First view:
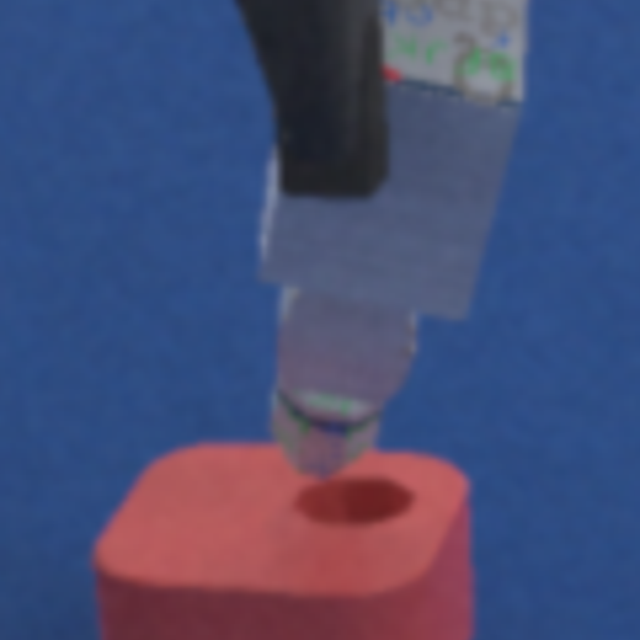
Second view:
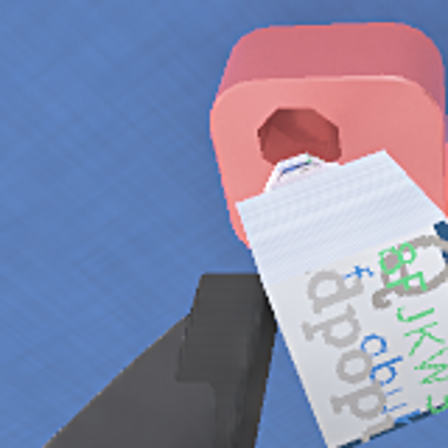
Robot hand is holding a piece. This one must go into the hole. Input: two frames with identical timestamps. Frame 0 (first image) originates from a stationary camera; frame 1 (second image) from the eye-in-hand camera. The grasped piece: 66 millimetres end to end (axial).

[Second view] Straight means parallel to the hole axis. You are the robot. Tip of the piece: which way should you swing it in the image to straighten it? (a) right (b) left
a
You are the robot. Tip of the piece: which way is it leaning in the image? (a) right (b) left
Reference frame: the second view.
b
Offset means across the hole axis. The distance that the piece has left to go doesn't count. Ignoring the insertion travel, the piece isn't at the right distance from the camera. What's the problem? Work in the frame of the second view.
It's too far from the camera.
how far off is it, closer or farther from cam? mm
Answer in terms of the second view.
farther, 4 mm
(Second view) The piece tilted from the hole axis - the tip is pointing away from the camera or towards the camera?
Away
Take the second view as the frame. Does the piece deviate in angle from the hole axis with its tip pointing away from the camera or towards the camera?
Away
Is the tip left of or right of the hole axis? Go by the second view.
Right
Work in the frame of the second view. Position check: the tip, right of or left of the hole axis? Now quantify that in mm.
Right, 1 mm
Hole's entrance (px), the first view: (354, 500)
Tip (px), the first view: (314, 457)
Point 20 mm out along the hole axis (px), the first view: (344, 343)
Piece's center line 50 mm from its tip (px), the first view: (390, 138)
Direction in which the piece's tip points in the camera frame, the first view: [-0.29, 0.61, 0.74]
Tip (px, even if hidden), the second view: (298, 181)
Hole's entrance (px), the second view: (299, 142)
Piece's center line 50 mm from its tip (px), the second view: (358, 289)
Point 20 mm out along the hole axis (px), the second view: (285, 212)
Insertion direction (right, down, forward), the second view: [0.00, -0.66, 0.75]
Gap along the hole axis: 5 mm
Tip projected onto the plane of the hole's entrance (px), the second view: (301, 164)
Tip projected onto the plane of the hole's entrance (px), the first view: (317, 497)
